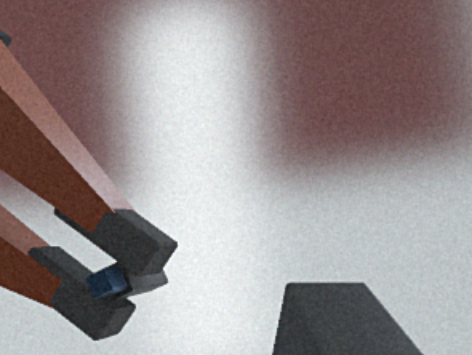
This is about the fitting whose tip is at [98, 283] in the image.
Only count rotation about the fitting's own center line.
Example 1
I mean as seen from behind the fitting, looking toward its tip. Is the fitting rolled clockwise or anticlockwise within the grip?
Anticlockwise
